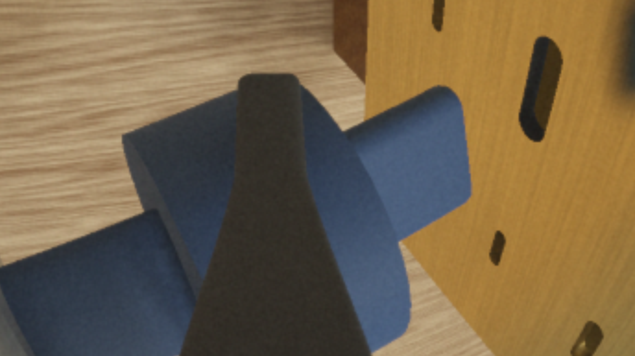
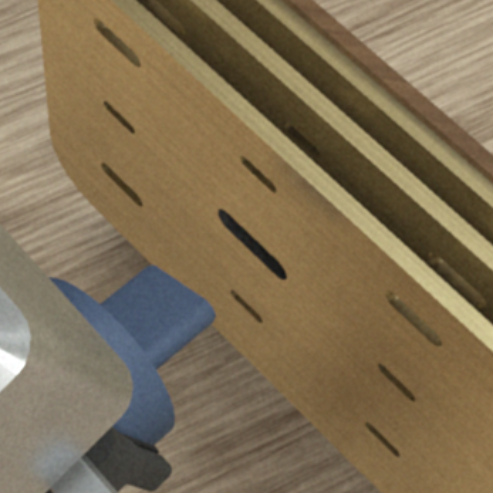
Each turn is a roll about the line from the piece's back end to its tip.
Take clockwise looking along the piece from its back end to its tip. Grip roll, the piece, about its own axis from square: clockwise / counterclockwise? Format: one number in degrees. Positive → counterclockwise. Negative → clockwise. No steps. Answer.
+17
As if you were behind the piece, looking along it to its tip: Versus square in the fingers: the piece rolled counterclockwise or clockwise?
counterclockwise
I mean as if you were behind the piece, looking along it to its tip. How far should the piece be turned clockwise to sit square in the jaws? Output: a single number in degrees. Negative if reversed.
+17
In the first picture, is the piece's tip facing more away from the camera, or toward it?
away
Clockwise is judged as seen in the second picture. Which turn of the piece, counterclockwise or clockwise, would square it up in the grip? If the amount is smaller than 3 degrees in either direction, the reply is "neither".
clockwise
